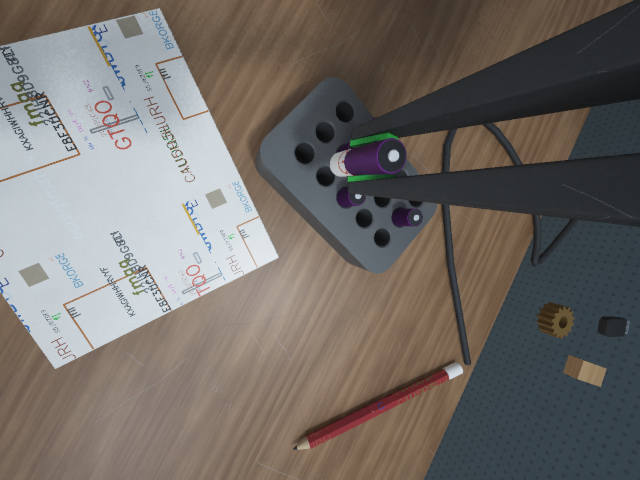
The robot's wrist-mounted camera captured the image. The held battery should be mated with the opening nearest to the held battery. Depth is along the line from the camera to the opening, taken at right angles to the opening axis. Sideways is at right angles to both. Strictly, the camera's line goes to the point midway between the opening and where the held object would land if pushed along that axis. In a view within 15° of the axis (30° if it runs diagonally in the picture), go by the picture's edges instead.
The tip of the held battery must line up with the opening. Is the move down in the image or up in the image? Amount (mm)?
Down, 2 mm
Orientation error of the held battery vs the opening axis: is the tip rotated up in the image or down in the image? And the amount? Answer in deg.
Up, 5.6°
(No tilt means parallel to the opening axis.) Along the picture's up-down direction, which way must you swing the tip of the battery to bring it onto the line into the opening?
Downward
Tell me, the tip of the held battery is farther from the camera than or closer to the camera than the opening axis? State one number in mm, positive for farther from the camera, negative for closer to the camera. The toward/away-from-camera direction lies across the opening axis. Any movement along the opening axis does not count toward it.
-4
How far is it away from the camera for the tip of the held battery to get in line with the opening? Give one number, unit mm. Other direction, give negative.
4
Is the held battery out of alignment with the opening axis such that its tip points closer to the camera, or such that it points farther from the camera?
Farther
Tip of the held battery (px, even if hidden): (340, 164)
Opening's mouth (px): (326, 175)
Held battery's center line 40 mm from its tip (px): (385, 157)
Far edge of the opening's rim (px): (334, 172)
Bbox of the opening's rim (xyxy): [317, 165, 335, 185]
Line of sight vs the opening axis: 20.5°
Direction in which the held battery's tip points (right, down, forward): [-0.29, -0.19, 0.94]
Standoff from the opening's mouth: 34 mm
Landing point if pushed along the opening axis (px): (318, 175)
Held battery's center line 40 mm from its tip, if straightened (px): (388, 142)
